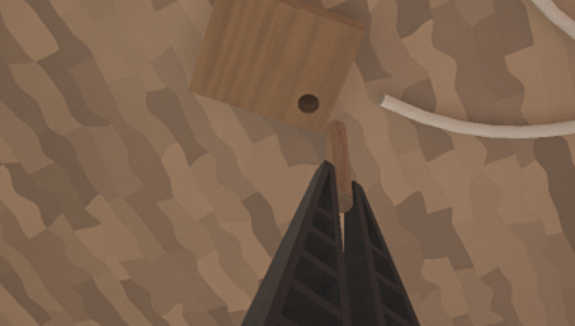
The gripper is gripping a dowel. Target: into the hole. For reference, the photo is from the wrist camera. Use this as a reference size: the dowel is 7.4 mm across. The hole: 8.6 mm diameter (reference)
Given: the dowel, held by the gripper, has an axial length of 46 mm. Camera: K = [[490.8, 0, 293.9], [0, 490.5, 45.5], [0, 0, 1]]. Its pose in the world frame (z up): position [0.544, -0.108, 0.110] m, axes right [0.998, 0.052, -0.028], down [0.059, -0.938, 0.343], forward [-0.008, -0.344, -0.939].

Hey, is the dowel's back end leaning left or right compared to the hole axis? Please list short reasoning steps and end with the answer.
Tip at (336, 129)
30 mm back along its center line: (338, 172)
If it were straight, that would be at (341, 177)
The difference has a component of 2.7 px left
At about 3.19 px/mm, that's 2.7 / 3.19 = 0.8 mm
Its back end leans asin(0.8 / 30) = 2° that way, so its tip points right
Answer: left
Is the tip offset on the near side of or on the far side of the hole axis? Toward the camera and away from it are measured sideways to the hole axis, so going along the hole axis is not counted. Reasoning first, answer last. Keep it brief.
Tip at (336, 129), hole at (308, 103)
Gap along the axis ≈ 12.2 mm
Pushed straight in, it lands at (334, 114)
Its miss has a component of 11.5 px to the far side
Scale that way ≈ 2.27 px/mm
Offset = 11.5 / 2.27 = 5.1 mm
Answer: far side
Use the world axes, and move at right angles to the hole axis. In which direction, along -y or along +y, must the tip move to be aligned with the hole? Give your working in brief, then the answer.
Move right ≈ -10.1 mm, along [0.99, 0.12, 0.00]
Move to the far side ≈ -5.1 mm, along [0.12, -0.99, 0.00]
y: -10.1 × 0.12 + -5.1 × -0.99 = 3.8 mm
Answer: +y
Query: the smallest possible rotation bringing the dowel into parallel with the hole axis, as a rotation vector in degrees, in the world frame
[4, 2, 0]
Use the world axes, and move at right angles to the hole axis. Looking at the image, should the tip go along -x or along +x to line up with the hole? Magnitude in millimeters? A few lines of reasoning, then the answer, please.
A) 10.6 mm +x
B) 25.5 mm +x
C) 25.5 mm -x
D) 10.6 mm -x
Move right ≈ -10.1 mm, along [0.99, 0.12, 0.00]
Move to the far side ≈ -5.1 mm, along [0.12, -0.99, 0.00]
x: -10.1 × 0.99 + -5.1 × 0.12 = -10.6 mm
Answer: D
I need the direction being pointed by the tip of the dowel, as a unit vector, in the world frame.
[0.04, -0.06, -1.00]
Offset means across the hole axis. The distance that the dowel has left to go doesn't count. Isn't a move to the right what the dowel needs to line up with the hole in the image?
No
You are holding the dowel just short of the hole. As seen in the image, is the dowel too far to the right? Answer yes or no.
Yes
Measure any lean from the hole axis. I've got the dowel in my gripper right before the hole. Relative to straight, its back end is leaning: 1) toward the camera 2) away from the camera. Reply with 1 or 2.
1
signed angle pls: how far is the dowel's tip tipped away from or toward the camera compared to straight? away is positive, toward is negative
+4°
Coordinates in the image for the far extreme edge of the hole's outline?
(309, 113)
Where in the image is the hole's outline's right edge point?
(319, 103)
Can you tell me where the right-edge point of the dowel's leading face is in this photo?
(346, 129)
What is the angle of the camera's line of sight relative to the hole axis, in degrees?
27
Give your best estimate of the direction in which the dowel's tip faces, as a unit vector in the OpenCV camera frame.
[0.06, -0.28, 0.96]
